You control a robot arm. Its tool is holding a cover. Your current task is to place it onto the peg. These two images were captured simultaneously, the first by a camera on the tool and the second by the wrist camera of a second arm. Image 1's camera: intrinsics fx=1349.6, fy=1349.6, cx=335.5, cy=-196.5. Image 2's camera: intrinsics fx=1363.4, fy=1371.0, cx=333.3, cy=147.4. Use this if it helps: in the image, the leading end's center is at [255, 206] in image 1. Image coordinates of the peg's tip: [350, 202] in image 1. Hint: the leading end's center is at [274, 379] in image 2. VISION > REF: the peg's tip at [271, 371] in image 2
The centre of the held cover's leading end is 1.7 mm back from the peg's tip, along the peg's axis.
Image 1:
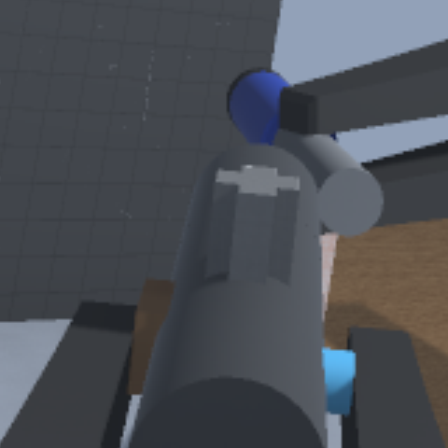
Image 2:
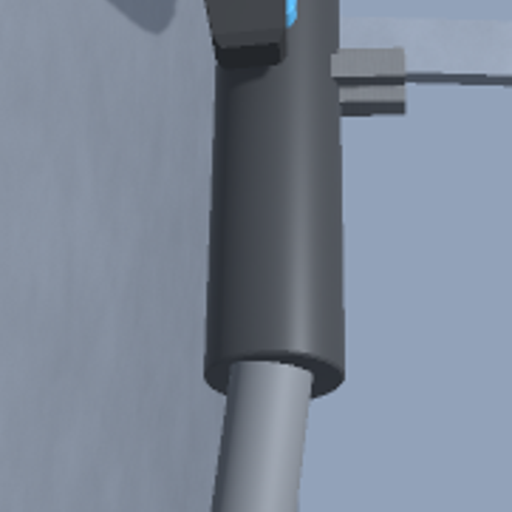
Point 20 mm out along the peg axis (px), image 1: [384, 240]
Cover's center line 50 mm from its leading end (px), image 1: [234, 395]
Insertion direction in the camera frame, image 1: [-0.19, 0.07, 0.98]
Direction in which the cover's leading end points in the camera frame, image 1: [-0.02, -0.04, 1.00]
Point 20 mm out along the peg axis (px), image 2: [295, 192]
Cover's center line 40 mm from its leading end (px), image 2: [277, 85]
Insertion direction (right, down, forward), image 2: [-0.11, 0.92, -0.36]
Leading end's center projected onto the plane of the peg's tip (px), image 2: [272, 394]
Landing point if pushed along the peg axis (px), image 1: [254, 203]
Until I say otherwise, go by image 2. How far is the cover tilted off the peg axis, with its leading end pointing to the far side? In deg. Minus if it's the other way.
-9
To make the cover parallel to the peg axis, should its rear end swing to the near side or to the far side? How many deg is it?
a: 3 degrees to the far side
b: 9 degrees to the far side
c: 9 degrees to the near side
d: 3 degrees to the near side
c
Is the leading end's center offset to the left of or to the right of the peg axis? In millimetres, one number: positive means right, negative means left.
0
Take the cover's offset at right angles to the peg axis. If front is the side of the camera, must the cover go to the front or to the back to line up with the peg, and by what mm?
To the front, 13 mm.
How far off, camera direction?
13 mm too far from the camera.
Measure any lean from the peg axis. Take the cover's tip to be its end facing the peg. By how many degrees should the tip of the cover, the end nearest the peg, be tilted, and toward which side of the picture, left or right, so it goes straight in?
6° to the left
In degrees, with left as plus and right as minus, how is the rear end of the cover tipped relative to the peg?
+6°
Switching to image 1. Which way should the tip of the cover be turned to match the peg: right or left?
Left
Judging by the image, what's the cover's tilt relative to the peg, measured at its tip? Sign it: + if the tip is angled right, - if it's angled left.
9°
